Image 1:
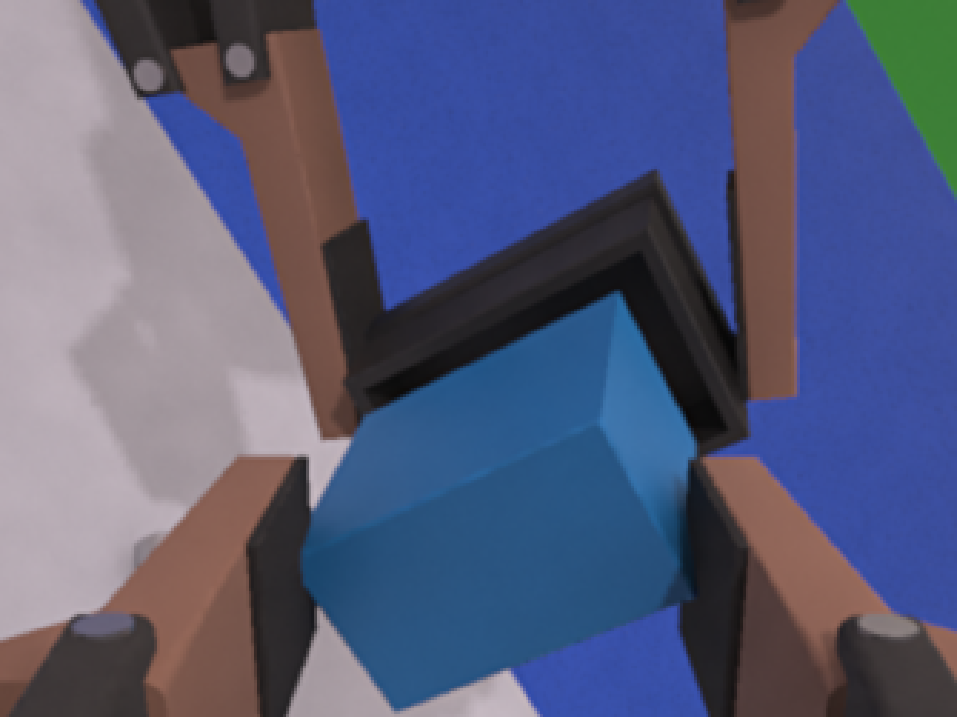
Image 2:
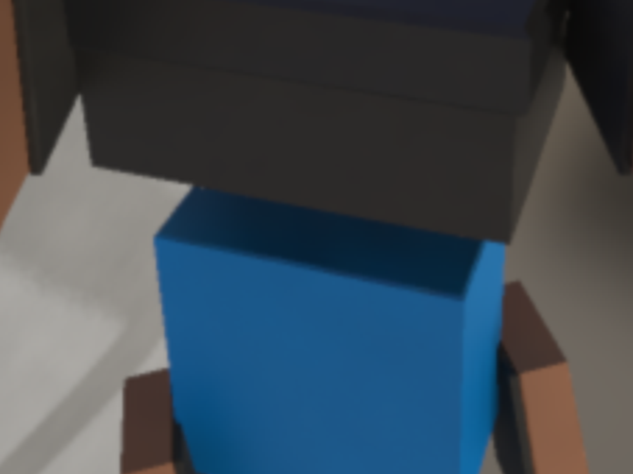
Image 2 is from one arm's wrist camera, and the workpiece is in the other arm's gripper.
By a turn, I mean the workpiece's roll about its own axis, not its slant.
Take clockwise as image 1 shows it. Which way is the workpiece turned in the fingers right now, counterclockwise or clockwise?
counterclockwise
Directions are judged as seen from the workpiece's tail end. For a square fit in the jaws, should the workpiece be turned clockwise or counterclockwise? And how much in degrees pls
30° clockwise
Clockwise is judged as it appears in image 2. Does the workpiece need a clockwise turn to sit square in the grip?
no
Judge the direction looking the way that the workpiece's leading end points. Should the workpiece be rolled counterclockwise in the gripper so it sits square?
no
